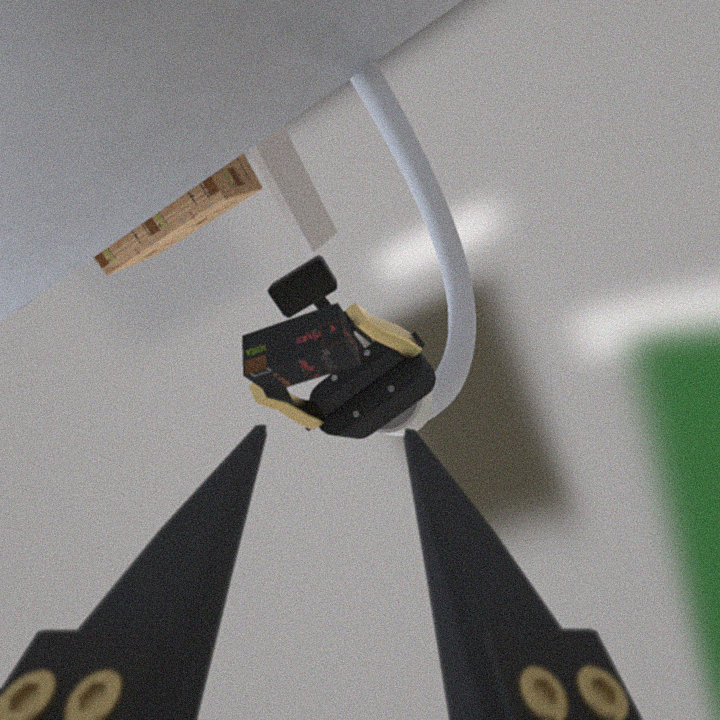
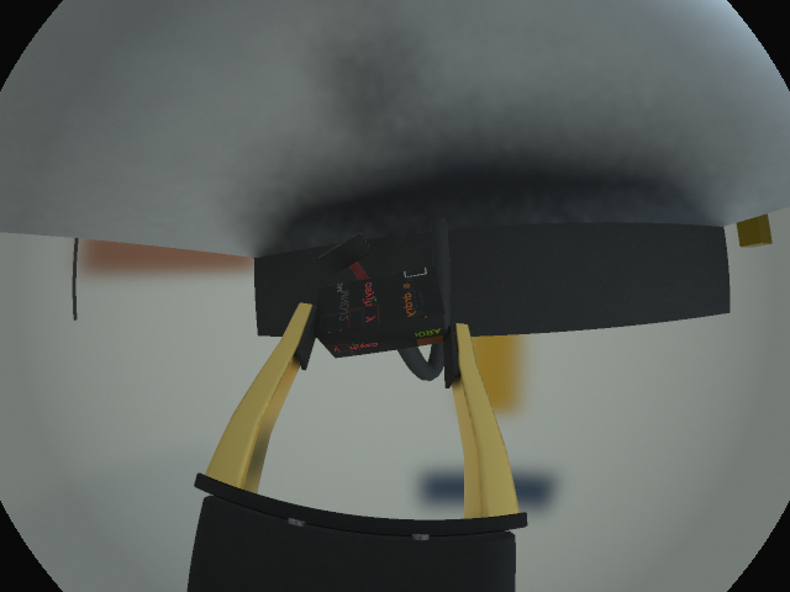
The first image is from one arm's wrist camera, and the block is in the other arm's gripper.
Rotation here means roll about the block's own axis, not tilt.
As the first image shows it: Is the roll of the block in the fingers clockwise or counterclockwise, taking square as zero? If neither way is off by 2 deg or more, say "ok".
clockwise
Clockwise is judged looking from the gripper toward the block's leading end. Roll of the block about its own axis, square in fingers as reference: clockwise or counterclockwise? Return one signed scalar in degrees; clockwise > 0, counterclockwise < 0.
-17
